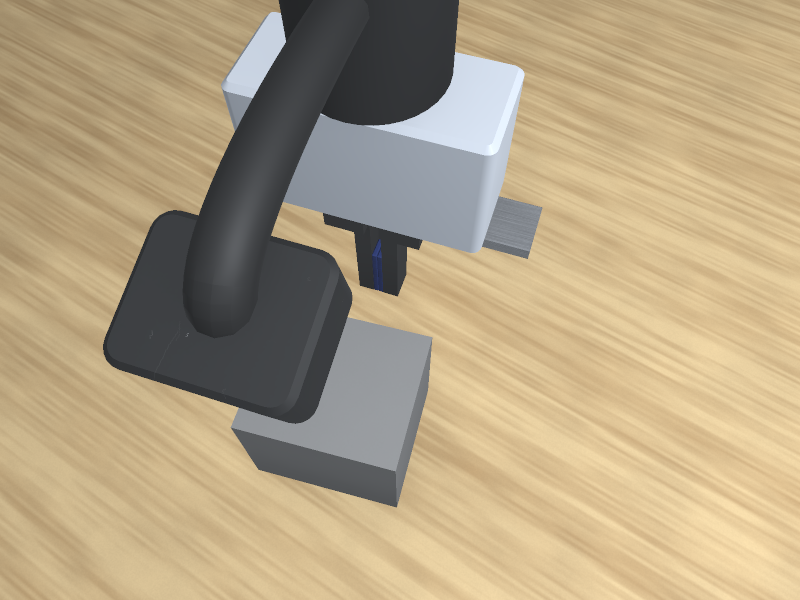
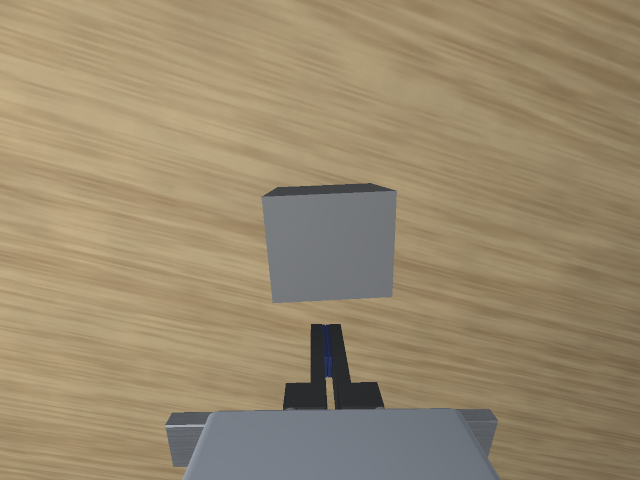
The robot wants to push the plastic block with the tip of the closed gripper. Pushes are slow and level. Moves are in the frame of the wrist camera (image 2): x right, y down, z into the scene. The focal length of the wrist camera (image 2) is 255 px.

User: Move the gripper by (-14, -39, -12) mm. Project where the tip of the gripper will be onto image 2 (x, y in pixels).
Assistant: (302, 275)

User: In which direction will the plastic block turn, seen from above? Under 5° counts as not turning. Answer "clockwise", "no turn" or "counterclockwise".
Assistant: clockwise

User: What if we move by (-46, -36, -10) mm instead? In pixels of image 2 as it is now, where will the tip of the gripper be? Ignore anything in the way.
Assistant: (251, 280)

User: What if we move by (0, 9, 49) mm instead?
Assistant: (324, 322)

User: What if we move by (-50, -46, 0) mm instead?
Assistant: (249, 262)

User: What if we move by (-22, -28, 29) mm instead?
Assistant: (296, 282)
